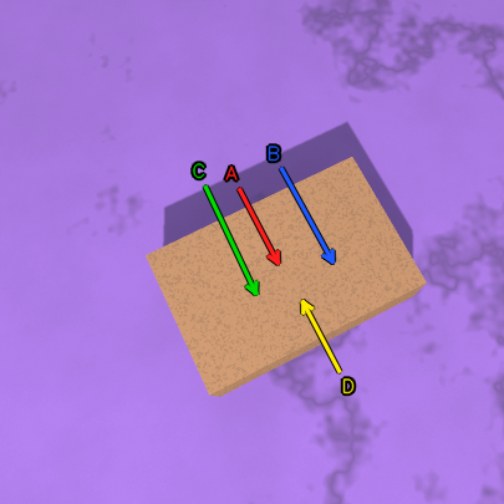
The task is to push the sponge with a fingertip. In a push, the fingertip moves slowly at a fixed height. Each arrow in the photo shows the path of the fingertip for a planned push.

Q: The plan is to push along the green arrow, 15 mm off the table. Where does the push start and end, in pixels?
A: From [205, 186] to [255, 293]

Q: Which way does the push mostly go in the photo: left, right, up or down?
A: down

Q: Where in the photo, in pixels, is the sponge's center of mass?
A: [286, 276]

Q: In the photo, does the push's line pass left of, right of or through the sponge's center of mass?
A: Left of it

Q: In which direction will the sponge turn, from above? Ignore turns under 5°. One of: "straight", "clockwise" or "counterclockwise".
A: counterclockwise
